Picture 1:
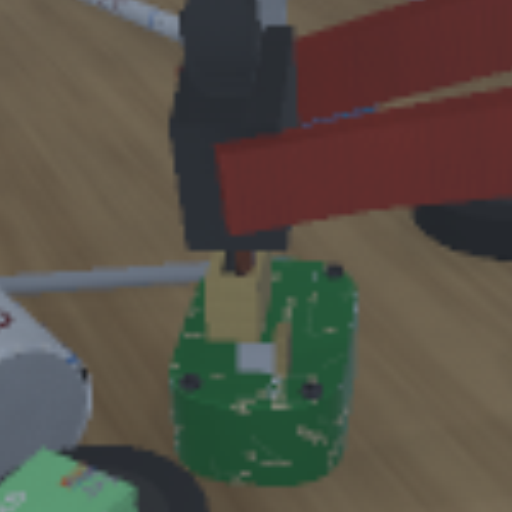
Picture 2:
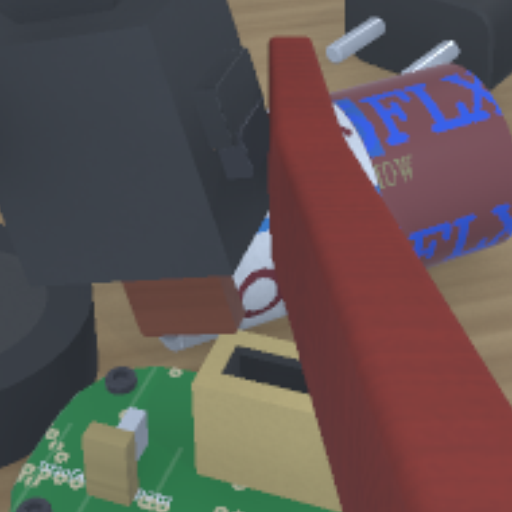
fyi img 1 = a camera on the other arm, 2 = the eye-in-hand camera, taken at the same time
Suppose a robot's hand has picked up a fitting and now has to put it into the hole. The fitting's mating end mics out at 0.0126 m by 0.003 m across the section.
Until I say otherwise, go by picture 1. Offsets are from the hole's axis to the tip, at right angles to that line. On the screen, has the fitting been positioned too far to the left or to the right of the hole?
It has been positioned too far to the right.
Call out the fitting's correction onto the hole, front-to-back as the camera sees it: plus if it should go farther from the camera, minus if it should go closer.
+10 mm
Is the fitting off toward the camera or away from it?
toward
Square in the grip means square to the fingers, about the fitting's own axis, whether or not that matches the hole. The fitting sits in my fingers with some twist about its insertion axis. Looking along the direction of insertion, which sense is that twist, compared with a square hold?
Clockwise
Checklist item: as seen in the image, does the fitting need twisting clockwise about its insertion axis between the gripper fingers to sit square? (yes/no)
No
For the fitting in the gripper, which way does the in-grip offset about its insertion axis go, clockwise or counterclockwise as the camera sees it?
clockwise
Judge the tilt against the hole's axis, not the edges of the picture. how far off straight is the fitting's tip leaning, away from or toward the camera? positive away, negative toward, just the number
+16°
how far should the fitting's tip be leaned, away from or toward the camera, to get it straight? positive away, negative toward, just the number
-16°
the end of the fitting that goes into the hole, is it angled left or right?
right
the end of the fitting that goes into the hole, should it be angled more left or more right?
left
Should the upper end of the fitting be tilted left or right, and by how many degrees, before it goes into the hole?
Right, 2 degrees
